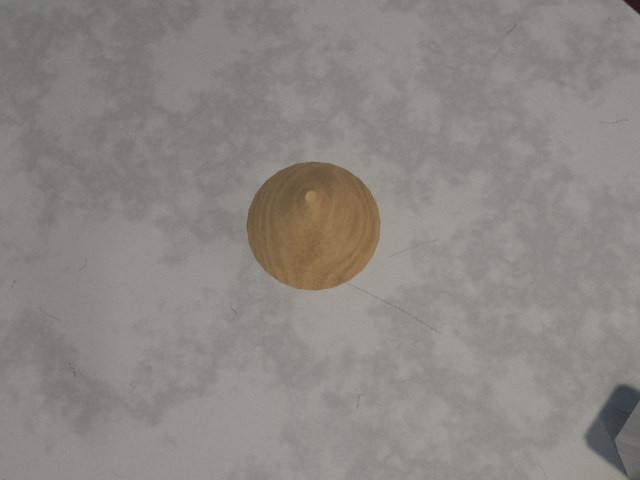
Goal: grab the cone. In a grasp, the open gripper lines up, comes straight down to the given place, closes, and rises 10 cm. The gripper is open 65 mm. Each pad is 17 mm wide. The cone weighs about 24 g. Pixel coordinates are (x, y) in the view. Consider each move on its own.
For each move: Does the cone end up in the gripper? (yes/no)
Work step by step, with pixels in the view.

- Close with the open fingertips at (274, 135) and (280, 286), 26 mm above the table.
Way in: clear.
The fingers overlap it by 10 mm from their tips.
They meet a corner or a slope.
That's too steep for friction to hold.
Answer: no

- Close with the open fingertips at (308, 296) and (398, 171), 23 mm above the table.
Way in: clear.
The fingers overlap it by 3 mm from their tips.
They only catch its edge, so the first finger pushes it aside.
Answer: no
